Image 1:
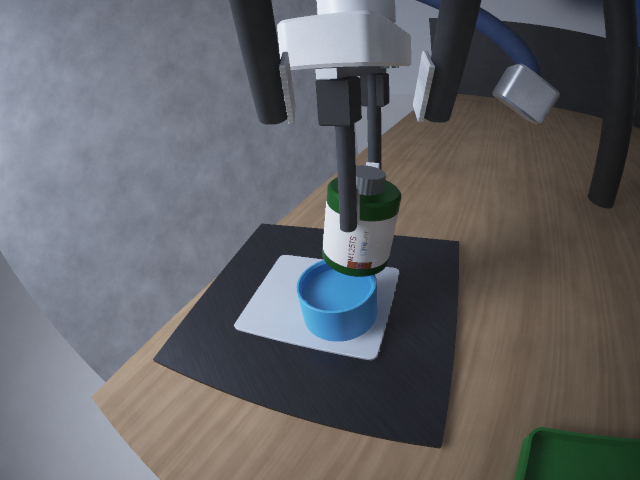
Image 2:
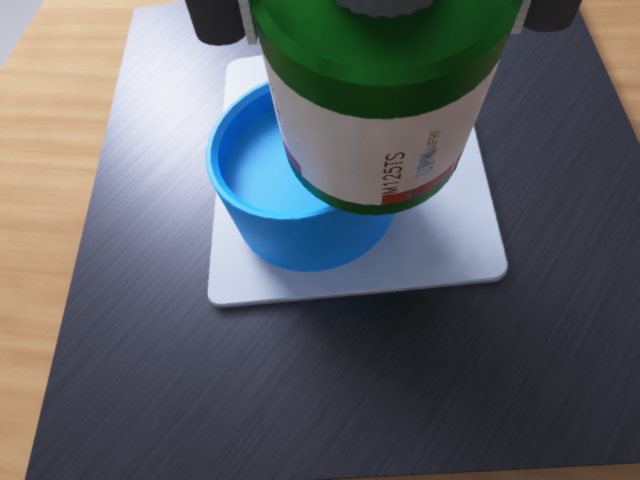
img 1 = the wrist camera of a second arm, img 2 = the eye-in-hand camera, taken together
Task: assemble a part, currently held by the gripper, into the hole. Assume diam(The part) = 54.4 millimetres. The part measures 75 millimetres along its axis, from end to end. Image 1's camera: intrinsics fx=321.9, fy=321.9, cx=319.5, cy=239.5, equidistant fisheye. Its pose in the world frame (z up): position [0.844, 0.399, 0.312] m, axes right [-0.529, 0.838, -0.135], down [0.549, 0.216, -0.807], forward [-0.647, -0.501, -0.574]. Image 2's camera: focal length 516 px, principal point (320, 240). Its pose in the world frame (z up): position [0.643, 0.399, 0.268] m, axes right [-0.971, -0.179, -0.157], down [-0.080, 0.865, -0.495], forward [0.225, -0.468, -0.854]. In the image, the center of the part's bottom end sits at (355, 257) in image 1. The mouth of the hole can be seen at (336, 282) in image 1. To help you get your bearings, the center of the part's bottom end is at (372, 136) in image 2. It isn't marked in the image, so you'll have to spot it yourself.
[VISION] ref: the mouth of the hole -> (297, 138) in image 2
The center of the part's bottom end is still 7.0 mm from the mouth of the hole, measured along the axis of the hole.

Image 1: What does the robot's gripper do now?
Tilt the part's rear end 11° to the left, pivoting on its lower end. Move the part 17.5 mm to the left and 19.9 mm nearer to the camera. Then slide it straight in.
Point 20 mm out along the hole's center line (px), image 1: (333, 263)
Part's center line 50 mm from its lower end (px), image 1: (363, 203)
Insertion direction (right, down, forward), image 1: [0.14, 0.81, 0.57]
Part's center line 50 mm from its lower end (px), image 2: (381, 13)
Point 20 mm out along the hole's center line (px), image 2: (284, 94)
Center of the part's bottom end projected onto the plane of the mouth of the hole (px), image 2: (373, 151)
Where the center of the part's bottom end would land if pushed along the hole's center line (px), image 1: (355, 263)

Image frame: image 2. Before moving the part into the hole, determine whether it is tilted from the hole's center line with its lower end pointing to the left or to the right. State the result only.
Left

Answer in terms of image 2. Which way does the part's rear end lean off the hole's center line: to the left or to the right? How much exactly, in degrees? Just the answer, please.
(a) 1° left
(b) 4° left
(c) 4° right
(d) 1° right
c
